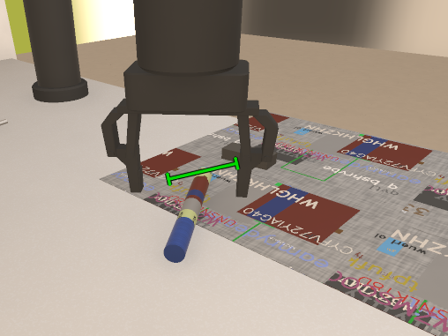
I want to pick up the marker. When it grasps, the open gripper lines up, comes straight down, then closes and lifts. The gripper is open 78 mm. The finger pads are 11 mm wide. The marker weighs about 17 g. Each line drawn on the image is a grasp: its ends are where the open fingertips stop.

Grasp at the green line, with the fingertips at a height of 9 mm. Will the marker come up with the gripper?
No
